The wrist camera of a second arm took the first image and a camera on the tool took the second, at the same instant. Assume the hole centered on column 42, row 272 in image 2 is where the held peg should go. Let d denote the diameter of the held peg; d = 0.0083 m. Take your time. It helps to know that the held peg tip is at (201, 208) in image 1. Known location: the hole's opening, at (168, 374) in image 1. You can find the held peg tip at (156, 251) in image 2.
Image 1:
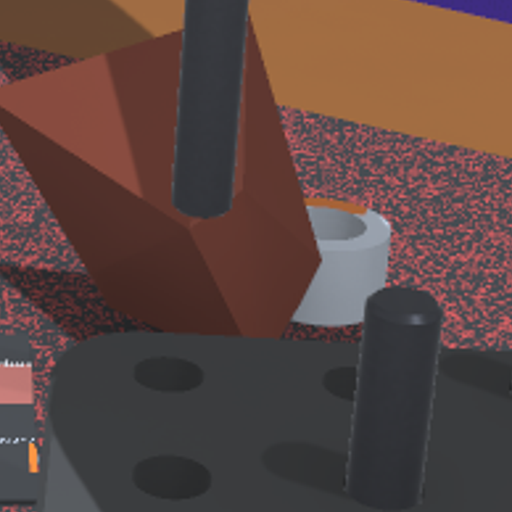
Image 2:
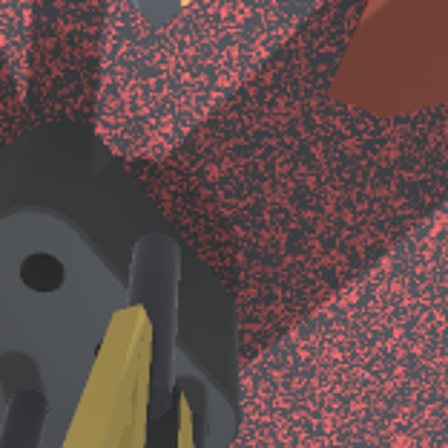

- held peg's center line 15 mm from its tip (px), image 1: (209, 103)
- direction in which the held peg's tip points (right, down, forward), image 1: [-0.06, 0.95, 0.29]
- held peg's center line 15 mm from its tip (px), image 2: (152, 294)
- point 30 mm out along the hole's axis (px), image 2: (18, 360)
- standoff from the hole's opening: 1.16 cm
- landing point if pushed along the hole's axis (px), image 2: (159, 221)
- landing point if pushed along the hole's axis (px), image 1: (195, 286)
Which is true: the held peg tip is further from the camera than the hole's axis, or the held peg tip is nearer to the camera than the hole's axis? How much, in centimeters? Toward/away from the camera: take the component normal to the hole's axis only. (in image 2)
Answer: 1.60 cm nearer
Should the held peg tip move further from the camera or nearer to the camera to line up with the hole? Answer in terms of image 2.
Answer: further
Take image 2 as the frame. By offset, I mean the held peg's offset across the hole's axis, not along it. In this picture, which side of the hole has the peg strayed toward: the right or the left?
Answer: It has strayed toward the right.
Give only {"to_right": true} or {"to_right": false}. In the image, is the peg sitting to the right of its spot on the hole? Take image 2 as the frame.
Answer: {"to_right": true}
